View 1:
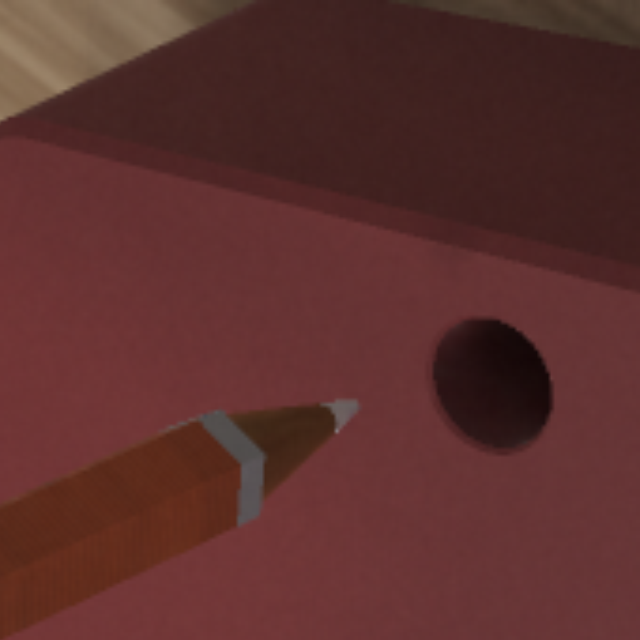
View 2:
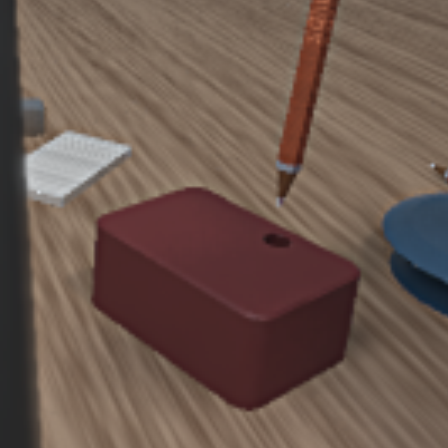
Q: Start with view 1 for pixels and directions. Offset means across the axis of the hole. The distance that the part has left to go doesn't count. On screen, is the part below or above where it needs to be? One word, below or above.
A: above
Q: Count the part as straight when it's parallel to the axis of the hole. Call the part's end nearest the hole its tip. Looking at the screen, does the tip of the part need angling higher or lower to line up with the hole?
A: Higher
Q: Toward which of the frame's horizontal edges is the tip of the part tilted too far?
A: Toward the bottom edge
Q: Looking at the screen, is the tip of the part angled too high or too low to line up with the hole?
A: Too low
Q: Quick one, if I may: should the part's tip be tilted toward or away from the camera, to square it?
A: Toward
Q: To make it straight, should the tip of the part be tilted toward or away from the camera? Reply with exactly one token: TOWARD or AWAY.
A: TOWARD
